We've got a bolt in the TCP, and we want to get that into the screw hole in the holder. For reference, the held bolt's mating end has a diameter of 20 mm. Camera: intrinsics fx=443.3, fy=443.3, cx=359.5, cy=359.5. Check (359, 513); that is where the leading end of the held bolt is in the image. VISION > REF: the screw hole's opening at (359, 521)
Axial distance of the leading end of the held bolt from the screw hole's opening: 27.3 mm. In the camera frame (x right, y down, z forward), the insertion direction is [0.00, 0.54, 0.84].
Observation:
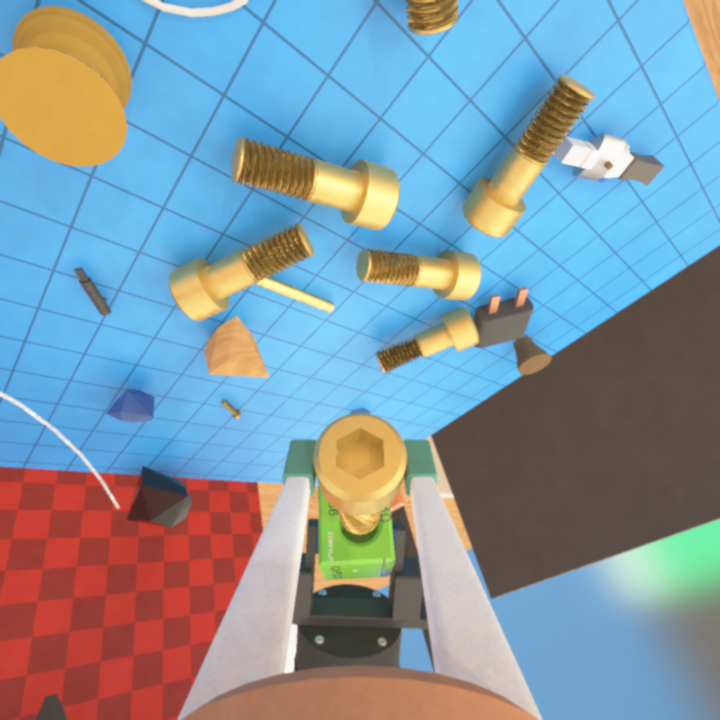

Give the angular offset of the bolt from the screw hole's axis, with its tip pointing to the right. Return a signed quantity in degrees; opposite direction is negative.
0
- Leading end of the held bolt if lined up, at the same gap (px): (359, 507)
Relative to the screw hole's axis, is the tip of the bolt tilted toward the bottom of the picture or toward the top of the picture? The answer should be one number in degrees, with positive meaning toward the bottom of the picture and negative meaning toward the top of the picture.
0
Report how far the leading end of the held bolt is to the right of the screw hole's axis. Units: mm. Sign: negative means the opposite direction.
0
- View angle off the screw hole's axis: 13°
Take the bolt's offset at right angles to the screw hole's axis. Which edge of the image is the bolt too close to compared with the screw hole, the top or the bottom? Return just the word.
bottom
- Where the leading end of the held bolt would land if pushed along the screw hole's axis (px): (359, 526)
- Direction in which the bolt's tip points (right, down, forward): [0.00, 0.55, 0.84]
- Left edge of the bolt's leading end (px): (340, 513)
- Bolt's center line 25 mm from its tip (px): (359, 498)
